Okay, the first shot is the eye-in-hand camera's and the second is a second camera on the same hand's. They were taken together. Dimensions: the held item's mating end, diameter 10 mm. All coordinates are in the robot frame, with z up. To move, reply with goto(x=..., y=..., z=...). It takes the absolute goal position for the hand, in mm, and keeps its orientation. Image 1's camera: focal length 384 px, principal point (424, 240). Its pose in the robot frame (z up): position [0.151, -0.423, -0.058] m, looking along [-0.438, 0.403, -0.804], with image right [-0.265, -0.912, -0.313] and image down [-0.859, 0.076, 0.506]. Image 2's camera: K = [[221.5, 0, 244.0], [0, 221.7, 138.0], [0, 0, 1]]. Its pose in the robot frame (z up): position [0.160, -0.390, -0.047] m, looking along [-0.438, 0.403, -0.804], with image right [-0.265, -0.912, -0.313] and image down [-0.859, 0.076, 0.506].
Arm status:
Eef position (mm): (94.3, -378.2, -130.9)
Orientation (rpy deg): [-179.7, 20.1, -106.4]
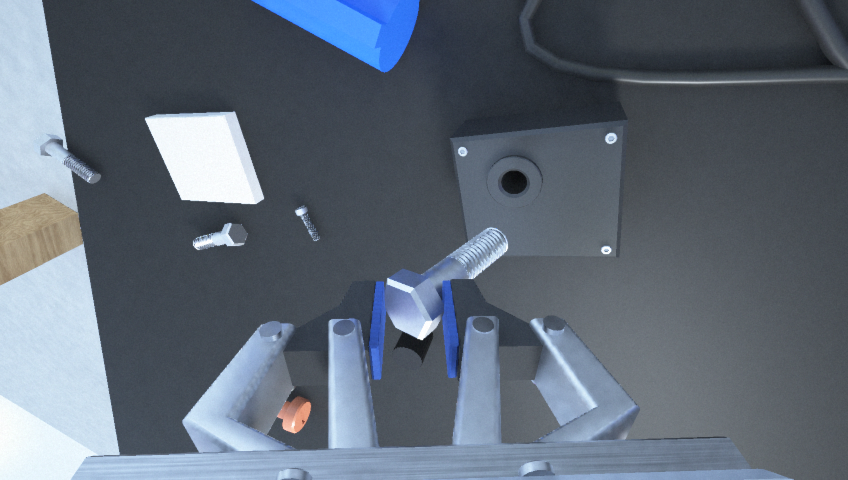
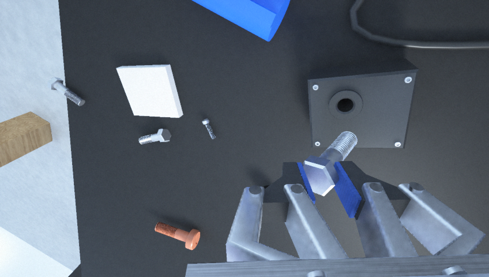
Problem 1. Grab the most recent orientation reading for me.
[-179.7, 20.1, -106.4]
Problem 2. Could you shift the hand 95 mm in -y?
goto(x=94.3, y=-473.2, z=-130.9)
